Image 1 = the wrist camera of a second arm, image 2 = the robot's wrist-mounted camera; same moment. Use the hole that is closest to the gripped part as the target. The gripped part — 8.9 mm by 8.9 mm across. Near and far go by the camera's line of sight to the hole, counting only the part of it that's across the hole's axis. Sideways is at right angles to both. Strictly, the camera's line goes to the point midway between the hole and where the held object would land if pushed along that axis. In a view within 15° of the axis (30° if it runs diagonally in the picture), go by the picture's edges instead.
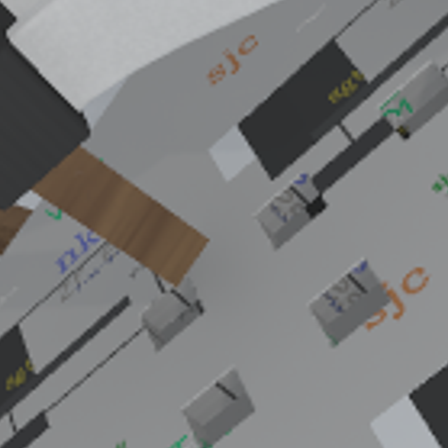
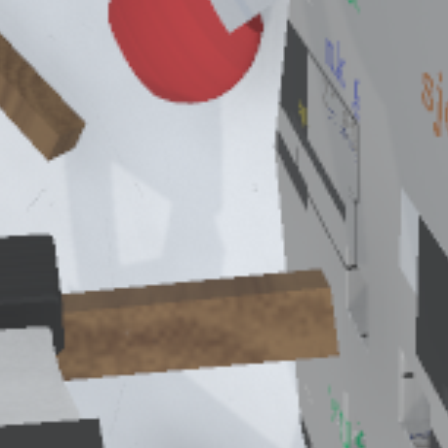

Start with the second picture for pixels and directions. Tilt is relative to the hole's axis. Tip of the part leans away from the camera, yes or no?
No
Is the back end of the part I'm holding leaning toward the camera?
No.
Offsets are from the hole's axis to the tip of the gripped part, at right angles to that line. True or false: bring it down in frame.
False
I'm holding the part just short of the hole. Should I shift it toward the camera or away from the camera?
I should shift it away from the camera.
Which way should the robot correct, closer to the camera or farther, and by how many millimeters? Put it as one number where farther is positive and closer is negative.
+7.7 mm
